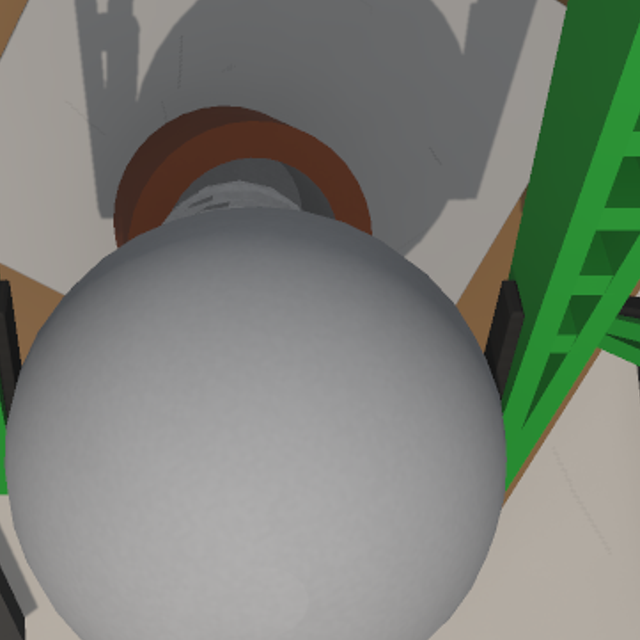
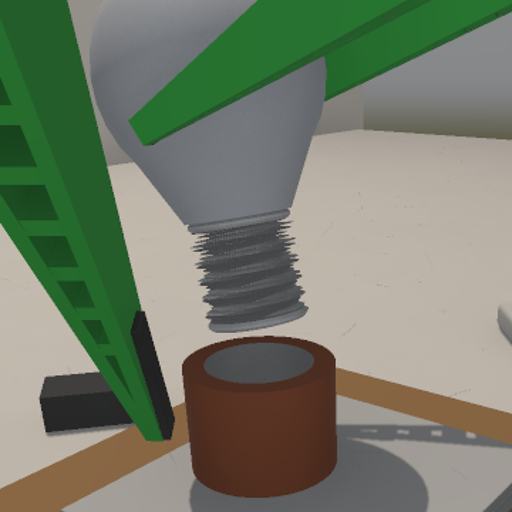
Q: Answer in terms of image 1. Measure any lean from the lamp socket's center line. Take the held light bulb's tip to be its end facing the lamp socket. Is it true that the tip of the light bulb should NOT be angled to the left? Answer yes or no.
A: no
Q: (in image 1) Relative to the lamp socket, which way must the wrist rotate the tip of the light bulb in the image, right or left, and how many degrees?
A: Left, 8 degrees
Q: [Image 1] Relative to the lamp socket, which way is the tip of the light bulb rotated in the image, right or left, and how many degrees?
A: Right, 8 degrees
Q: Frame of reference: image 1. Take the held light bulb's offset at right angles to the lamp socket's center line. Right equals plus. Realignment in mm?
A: 4.0 mm
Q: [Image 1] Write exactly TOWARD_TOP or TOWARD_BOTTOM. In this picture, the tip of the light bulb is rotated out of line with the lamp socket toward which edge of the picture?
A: TOWARD_TOP
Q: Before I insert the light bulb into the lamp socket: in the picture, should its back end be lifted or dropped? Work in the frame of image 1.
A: Lifted
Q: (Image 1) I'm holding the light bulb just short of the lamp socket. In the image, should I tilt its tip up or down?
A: Down
